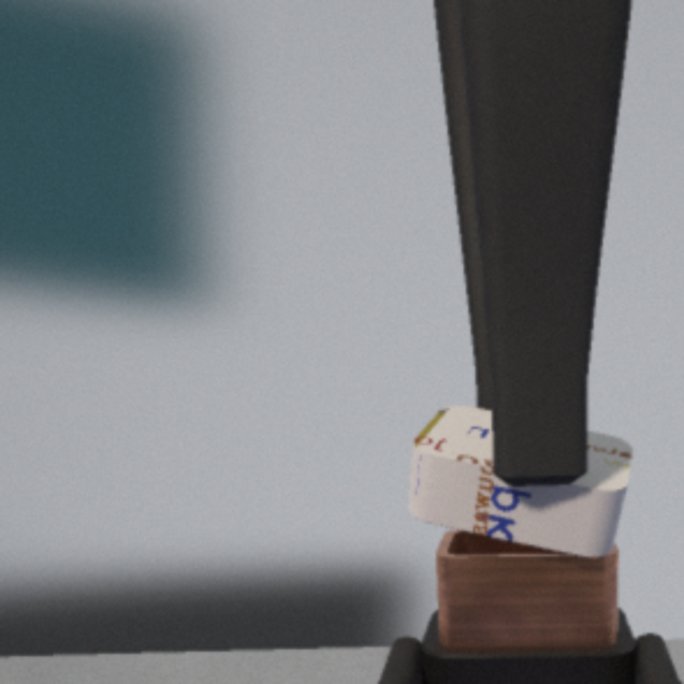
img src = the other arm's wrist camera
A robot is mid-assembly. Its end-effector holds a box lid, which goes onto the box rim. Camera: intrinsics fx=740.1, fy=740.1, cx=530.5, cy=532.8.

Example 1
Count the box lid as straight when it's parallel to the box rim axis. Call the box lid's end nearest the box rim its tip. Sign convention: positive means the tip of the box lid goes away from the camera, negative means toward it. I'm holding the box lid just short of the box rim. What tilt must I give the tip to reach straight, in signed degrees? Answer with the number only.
-16
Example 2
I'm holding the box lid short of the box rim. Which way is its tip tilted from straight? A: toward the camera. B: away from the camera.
B
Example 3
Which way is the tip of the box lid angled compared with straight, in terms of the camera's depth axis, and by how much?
Away from the camera, 16°
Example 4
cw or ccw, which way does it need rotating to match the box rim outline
ccw
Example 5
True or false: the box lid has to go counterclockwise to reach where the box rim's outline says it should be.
True.
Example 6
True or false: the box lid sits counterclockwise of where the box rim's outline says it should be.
False.
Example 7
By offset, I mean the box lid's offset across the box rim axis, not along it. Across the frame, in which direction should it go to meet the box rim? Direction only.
right
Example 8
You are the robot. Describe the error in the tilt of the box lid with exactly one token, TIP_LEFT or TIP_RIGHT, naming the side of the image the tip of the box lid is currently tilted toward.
TIP_LEFT
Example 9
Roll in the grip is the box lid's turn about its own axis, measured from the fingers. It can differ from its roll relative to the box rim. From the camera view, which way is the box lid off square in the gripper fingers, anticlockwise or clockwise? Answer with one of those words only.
clockwise
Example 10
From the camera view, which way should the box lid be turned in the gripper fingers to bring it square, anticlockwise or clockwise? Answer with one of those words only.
anticlockwise
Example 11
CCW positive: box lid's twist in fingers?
-15°
